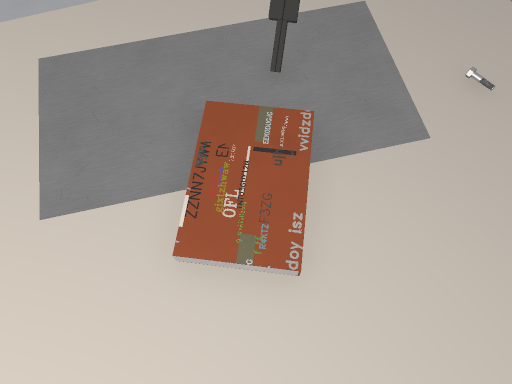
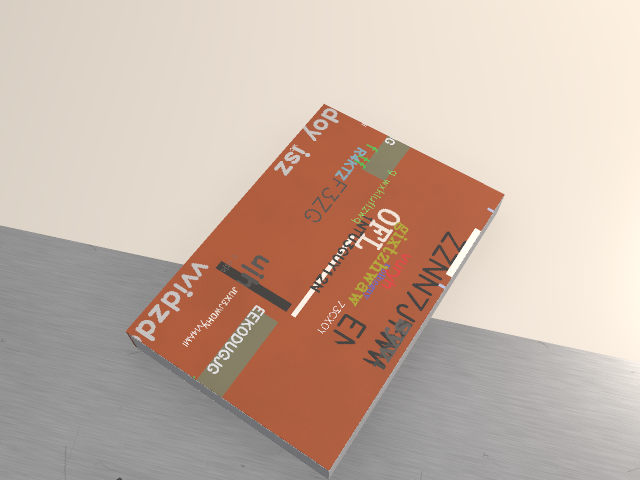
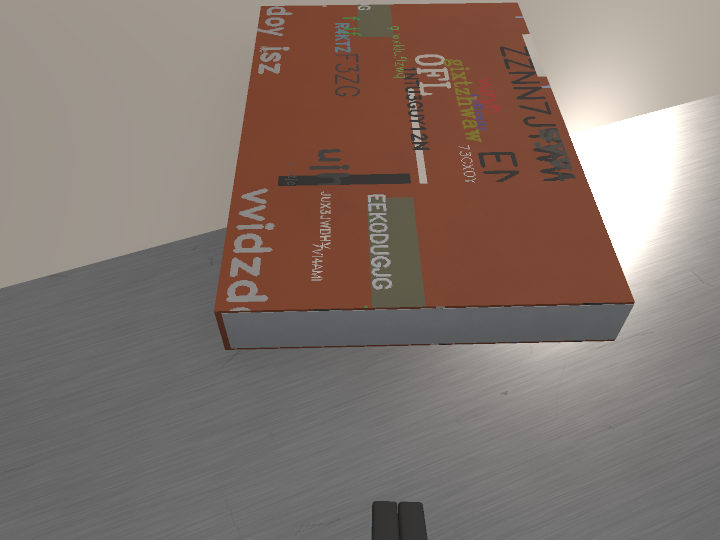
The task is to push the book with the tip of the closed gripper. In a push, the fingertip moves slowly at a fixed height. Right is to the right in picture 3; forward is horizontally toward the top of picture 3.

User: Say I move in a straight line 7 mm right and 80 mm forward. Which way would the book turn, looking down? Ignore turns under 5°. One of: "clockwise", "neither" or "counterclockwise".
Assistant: neither
